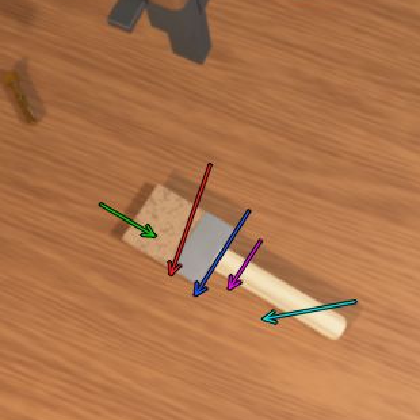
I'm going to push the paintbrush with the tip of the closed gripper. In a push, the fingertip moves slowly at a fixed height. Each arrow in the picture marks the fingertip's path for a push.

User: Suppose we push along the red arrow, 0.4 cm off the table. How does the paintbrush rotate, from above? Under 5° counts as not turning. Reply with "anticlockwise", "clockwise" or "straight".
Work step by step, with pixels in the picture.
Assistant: The push goes from (210, 164) to (171, 274).
In the picture, it goes mostly down.
The center of mass is at (217, 257).
The push's line passes left of the center of mass.
Pushing down, left of the center of mass, turns it counterclockwise.
Answer: anticlockwise
